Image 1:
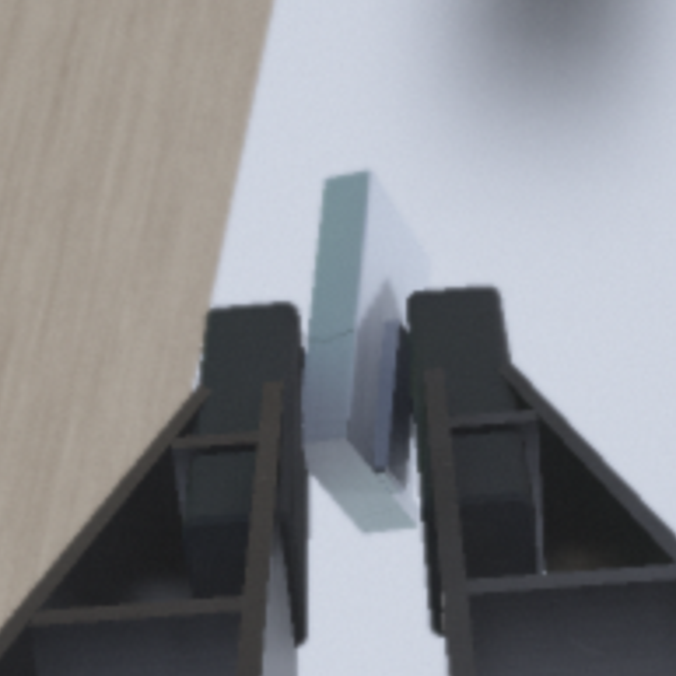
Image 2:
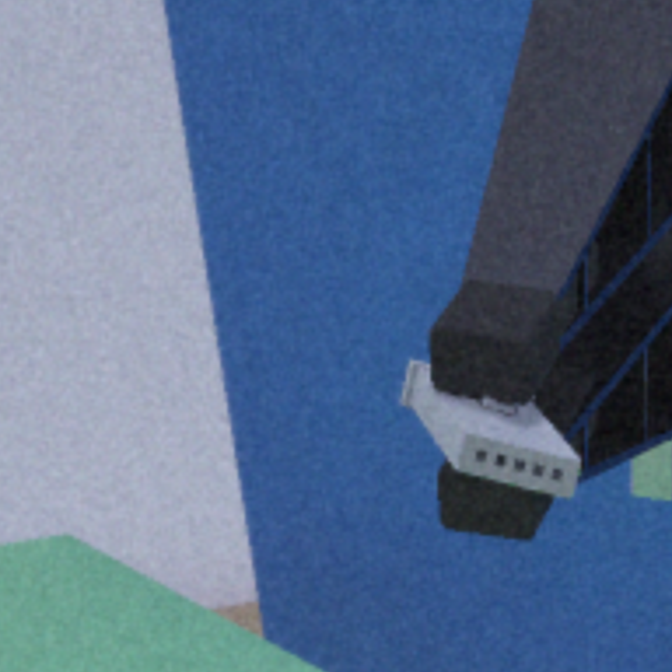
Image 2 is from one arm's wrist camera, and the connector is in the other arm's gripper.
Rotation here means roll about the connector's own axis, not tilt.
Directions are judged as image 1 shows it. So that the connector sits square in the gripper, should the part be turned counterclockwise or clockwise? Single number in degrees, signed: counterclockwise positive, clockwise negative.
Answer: -19
